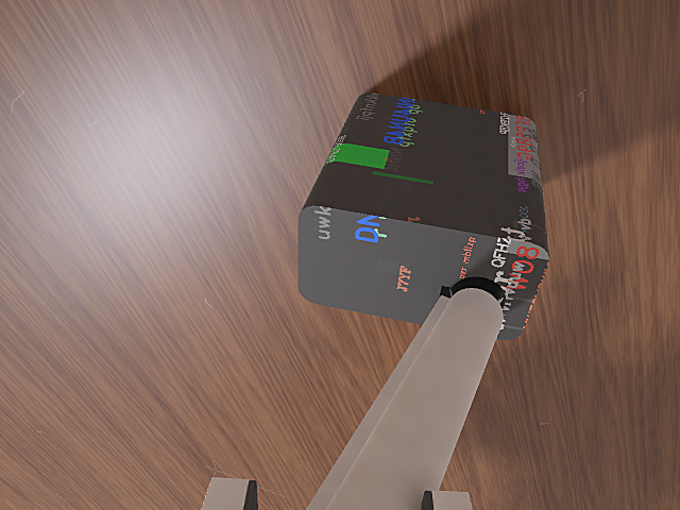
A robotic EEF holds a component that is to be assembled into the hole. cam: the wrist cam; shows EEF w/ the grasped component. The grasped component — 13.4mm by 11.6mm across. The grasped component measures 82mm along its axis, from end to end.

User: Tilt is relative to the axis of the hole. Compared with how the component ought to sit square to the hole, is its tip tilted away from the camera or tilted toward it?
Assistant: Away from the camera

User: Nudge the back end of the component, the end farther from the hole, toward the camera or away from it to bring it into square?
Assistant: Away from it

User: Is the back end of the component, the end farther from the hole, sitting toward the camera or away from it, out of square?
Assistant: Toward the camera

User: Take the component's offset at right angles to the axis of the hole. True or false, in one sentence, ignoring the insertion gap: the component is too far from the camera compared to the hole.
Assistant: True, it is too far from the camera.

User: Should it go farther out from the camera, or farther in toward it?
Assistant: Farther in toward the camera, 1.1 mm.

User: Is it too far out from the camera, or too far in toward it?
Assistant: Too far out from the camera, 1.1 mm.

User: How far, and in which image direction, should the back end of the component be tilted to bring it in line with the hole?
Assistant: 11° to the right

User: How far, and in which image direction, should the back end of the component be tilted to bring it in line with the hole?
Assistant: 11° to the right

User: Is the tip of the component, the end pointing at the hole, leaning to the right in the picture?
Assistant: Yes
